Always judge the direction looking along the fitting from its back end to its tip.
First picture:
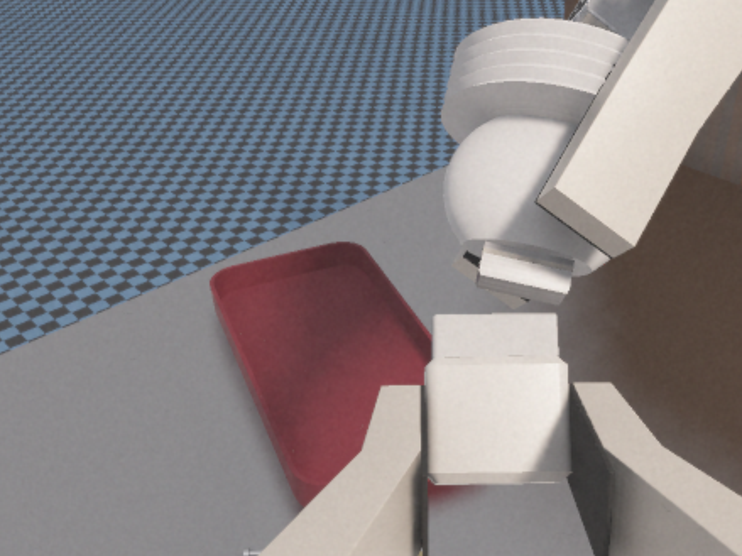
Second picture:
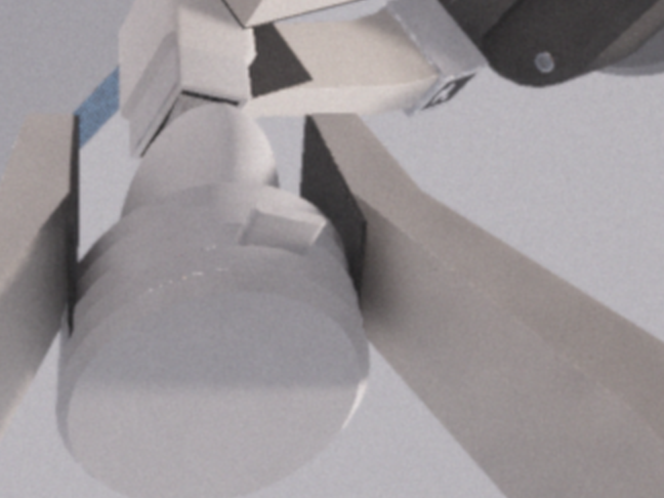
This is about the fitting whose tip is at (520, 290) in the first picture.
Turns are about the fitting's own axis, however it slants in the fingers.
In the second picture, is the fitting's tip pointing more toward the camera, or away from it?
away

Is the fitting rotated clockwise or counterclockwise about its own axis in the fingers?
clockwise
